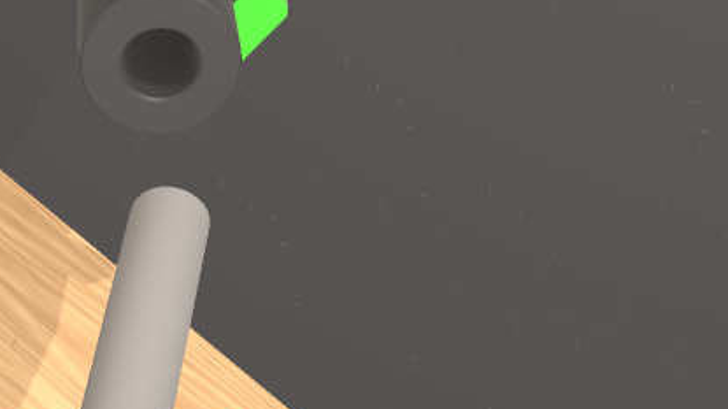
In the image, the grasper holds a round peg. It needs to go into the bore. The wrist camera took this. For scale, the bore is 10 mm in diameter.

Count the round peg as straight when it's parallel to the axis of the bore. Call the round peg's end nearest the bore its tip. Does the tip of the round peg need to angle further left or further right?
Further left
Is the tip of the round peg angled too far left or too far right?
Too far right
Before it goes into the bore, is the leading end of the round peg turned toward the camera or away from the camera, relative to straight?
toward
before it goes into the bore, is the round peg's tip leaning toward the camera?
yes
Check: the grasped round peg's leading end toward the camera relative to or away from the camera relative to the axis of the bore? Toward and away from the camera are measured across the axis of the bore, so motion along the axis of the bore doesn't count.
away
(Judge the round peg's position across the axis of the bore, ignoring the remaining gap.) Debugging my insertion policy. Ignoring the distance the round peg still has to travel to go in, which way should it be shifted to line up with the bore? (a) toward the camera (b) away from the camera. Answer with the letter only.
a
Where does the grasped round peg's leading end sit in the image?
(170,218)
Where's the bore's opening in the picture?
(160,65)
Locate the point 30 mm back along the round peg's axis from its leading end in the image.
(129,398)
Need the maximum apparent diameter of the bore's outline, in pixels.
78 px
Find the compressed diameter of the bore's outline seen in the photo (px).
69 px
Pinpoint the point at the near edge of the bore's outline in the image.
(157,30)
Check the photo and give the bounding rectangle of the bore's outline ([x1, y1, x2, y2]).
[121, 29, 199, 99]
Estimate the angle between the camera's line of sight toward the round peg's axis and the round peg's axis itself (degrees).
40°
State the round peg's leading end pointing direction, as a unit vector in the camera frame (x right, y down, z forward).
[0.17, -0.68, 0.71]
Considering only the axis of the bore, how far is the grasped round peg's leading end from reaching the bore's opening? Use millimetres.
24.6 mm
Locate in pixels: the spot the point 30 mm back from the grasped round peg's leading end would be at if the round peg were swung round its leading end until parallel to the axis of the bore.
(184,382)
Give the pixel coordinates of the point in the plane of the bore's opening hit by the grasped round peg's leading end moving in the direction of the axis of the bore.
(160,111)
